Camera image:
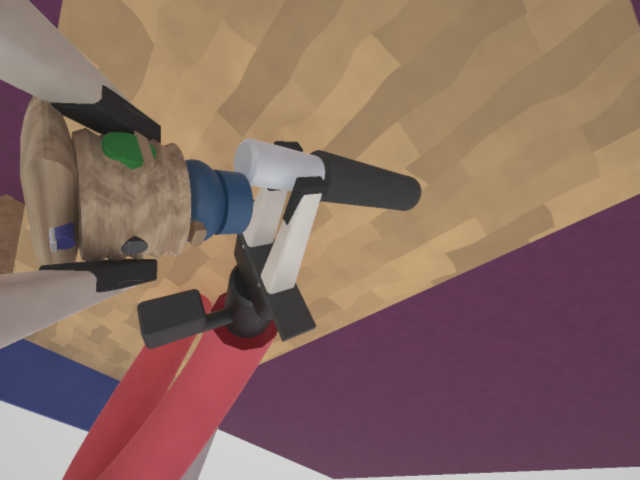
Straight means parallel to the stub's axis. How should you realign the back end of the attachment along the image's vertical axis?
Tilt it up

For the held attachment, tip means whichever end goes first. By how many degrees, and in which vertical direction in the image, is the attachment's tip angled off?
2° up

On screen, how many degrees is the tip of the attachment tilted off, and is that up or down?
2°, up

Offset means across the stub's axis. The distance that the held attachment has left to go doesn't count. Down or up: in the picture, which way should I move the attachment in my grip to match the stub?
up
